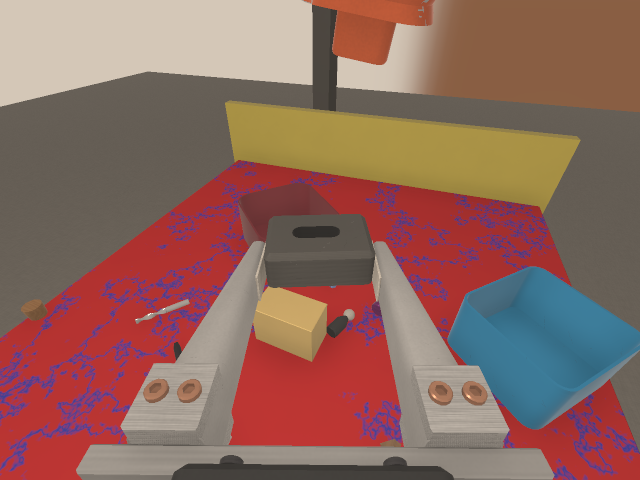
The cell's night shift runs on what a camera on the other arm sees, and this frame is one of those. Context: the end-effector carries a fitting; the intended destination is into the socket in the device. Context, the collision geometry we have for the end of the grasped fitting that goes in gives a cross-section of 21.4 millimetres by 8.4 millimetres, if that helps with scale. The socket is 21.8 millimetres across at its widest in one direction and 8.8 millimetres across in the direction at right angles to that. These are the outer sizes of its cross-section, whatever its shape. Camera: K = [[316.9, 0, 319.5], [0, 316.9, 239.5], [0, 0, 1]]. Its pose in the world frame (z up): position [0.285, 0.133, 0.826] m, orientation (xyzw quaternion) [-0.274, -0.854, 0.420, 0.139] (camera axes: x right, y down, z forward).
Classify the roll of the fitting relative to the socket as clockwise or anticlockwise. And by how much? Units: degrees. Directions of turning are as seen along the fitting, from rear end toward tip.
Clockwise, 18°
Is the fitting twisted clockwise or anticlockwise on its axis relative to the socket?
Clockwise
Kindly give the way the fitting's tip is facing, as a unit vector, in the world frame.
[0.01, -0.19, -0.98]
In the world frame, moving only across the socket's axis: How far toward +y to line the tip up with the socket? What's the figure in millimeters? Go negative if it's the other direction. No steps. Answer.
8.5
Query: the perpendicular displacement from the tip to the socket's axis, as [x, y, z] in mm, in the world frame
[26.4, 8.5, -0.1]
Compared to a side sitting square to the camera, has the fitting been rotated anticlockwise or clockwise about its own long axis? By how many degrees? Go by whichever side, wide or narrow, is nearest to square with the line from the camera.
Clockwise, 7°
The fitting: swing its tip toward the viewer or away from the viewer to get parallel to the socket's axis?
Toward
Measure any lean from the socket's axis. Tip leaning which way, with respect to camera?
Away from the camera.
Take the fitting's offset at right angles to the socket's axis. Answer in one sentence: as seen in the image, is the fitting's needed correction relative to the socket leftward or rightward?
Its needed correction is leftward.
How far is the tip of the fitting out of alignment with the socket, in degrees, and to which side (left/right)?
8 degrees, left
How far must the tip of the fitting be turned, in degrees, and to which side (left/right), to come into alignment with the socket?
8 degrees, right
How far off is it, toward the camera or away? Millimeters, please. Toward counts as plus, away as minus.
-23.2 mm
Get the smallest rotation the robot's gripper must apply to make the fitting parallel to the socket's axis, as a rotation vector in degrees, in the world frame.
[11, 1, 0]
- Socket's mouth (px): (316, 231)
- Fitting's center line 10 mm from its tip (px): (364, 26)
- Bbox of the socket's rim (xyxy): [292, 225, 340, 238]
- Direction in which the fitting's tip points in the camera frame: [-0.13, 0.69, 0.71]
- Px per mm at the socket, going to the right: 2.2
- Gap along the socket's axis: 66.0 mm
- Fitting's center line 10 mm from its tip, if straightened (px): (360, 26)
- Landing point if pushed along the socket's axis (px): (348, 206)
